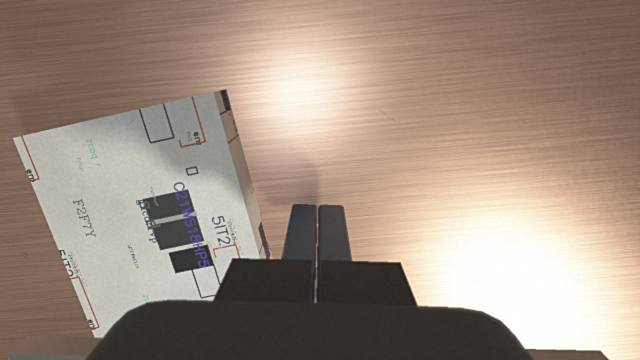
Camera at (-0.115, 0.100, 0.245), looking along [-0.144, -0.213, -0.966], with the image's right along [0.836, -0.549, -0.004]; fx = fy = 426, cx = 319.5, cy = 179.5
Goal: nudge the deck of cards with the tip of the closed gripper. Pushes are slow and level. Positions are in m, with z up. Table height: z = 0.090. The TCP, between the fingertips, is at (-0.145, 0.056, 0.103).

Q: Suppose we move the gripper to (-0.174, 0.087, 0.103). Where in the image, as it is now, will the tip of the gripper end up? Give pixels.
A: (198, 195)

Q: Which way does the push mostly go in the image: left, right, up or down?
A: left

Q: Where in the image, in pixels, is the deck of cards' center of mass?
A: (167, 238)

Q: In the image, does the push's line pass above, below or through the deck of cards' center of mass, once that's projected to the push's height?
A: Above it

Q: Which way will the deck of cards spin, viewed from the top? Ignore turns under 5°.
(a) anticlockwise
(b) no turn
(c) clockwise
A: a

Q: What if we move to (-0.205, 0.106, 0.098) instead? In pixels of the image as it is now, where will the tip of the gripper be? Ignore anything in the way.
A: (103, 193)

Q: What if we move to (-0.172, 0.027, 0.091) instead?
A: (301, 302)
